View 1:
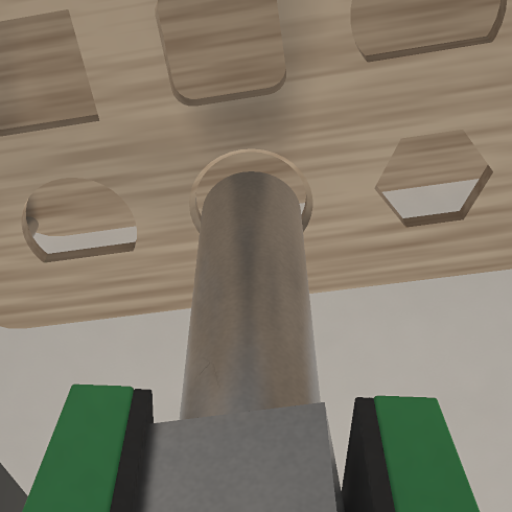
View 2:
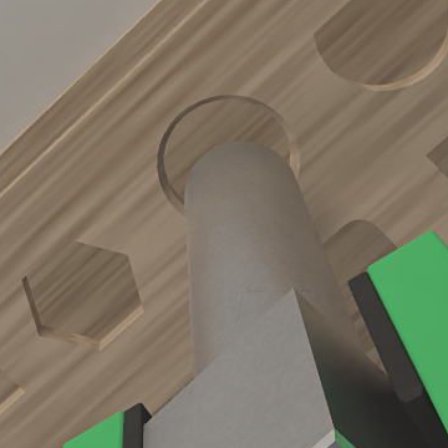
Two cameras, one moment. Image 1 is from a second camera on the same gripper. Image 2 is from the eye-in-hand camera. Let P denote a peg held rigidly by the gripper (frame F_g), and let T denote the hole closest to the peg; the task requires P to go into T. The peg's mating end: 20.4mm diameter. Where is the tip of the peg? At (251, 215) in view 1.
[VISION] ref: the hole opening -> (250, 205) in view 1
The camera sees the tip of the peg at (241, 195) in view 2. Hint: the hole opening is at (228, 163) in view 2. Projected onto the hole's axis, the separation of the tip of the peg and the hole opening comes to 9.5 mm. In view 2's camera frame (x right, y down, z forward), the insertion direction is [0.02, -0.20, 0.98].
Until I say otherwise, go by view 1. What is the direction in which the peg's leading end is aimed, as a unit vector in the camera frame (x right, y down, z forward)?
[0.04, -0.56, 0.83]
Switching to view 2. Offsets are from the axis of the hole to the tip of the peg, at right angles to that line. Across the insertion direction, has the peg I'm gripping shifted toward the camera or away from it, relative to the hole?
It has shifted away from the camera.
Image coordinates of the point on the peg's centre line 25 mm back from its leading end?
(254, 256)
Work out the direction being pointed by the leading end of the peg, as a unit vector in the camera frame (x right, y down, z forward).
[0.04, -0.18, 0.98]
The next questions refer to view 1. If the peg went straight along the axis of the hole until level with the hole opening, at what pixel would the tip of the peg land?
(251, 193)
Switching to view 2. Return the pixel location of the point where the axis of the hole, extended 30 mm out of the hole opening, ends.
(244, 231)
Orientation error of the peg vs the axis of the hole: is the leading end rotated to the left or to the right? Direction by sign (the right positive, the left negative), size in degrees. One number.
1
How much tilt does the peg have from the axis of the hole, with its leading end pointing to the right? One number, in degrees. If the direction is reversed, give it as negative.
1
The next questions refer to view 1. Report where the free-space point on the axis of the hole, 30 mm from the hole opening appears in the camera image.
(250, 283)
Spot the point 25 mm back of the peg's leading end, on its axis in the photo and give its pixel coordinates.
(251, 287)
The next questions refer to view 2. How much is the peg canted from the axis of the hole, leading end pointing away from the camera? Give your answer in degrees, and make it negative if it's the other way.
1
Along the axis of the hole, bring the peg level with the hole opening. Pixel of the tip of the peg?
(236, 176)
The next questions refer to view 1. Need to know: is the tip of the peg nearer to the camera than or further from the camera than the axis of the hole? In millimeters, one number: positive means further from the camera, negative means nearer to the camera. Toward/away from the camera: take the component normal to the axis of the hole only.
-2.9
